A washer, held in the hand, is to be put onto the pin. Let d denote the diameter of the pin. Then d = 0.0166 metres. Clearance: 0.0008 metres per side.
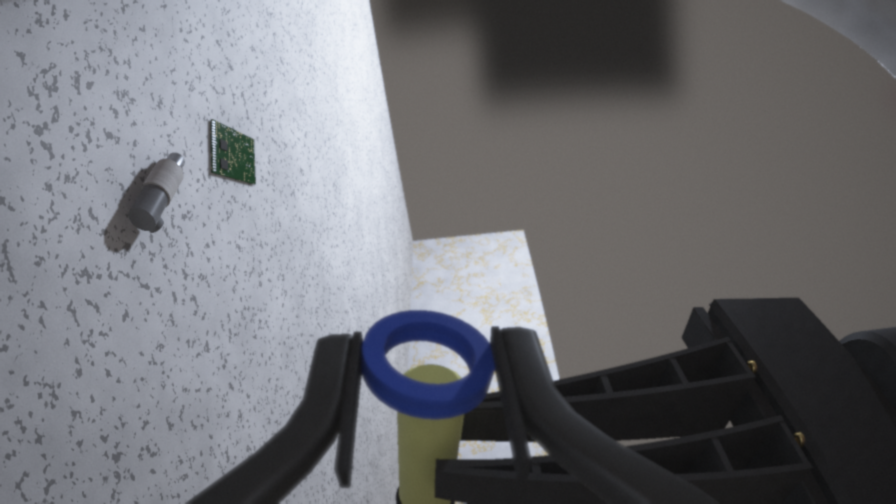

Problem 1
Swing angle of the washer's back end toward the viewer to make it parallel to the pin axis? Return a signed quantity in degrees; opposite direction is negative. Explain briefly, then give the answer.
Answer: Leading end at [426, 370]
10 mm back along its center line: [433, 333]
If it were straight, that would be at [427, 333]
The difference has a component of 0.2 px away from the viewer
At about 3.31 px/mm, that's 0.2 / 3.31 = 0.1 mm
Its back end leans asin(0.1 / 10) = 1° that way, so its leading end points toward the viewer
Answer: 1
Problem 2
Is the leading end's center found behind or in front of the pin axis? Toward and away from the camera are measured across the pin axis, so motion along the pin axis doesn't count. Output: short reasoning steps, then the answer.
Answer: Leading end at [426, 370], pin at [432, 382]
Gap along the axis ≈ 11.5 mm
Pushed straight on, it lands at [424, 406]
Its miss has a component of 24.9 px toward the viewer
Scale that way ≈ 3.18 px/mm
Offset = 24.9 / 3.18 = 7.8 mm
Answer: in front
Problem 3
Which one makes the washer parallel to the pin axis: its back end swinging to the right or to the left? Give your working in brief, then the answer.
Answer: Leading end at [426, 370]
10 mm back along its center line: [433, 333]
If it were straight, that would be at [427, 333]
The difference has a component of 5.7 px to the right
At about 5.23 px/mm, that's 5.7 / 5.23 = 1.1 mm
Its back end leans asin(1.1 / 10) = 6° that way, so its leading end points to the left
Answer: left
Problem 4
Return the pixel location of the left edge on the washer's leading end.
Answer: [361, 360]
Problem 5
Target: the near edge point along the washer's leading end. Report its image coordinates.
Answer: [423, 419]
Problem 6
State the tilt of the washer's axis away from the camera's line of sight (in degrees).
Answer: 46
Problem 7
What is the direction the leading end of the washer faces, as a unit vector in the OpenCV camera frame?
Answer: [-0.17, 0.86, 0.48]
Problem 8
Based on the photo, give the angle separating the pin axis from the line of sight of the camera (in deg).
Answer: 44
